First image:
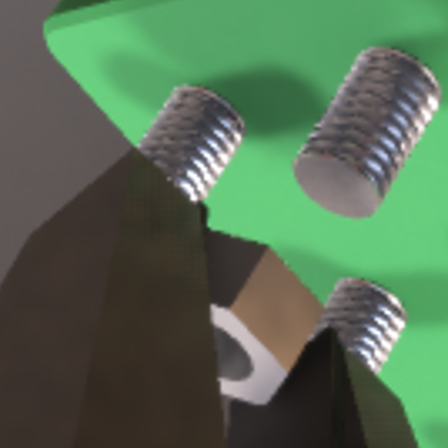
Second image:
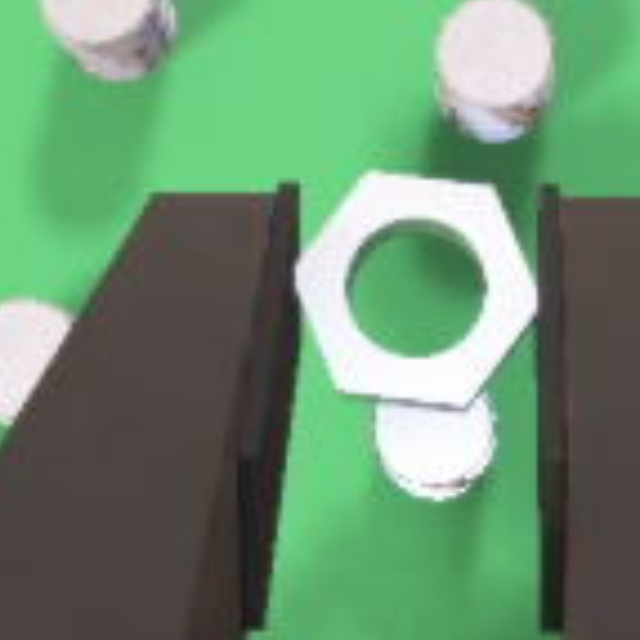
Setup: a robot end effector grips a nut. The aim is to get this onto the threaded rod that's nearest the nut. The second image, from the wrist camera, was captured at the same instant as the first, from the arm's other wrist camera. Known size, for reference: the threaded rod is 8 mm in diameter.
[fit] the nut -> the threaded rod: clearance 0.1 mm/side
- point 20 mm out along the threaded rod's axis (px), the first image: (215, 384)
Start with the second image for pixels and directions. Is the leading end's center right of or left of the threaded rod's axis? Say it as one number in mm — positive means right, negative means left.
-0.8
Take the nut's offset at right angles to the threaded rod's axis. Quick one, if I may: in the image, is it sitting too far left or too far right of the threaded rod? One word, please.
left
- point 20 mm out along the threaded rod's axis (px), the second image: (425, 398)
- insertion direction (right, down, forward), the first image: [0.45, -0.70, 0.55]
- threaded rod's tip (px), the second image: (432, 425)
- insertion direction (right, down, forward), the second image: [-0.02, 0.24, 0.97]
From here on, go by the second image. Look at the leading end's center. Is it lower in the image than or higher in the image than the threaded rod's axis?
higher
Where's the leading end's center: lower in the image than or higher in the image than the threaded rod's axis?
higher
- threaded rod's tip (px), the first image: (334, 187)
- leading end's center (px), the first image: (247, 281)
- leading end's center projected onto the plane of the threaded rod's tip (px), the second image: (421, 315)
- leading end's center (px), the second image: (418, 301)
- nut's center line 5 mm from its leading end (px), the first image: (217, 329)
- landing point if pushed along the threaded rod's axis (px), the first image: (291, 210)
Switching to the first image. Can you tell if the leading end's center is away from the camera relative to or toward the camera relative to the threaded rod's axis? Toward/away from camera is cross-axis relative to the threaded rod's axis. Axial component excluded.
away
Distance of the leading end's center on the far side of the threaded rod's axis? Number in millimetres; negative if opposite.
+6.6
